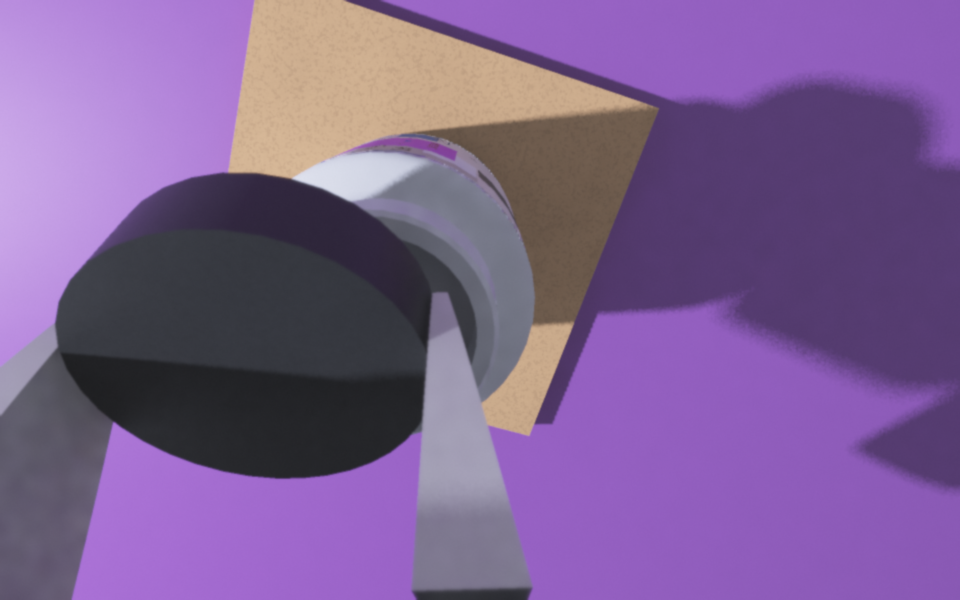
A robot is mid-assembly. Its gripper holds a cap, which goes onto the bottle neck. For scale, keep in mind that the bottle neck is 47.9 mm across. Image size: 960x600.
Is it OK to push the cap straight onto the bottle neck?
No. Swing the cap's rear end 20 degrees up in the image, pivoting on its leading end. Shift the cap 14.1 mm right and 8.0 mm down in the image. Then push it straight on.
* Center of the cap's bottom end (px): (279, 313)
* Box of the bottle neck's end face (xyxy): [253, 216, 493, 436]
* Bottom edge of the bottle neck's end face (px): (381, 437)
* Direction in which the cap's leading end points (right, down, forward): [-0.02, -0.64, 0.77]
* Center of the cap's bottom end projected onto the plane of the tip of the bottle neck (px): (295, 295)
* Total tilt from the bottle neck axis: 20 degrees
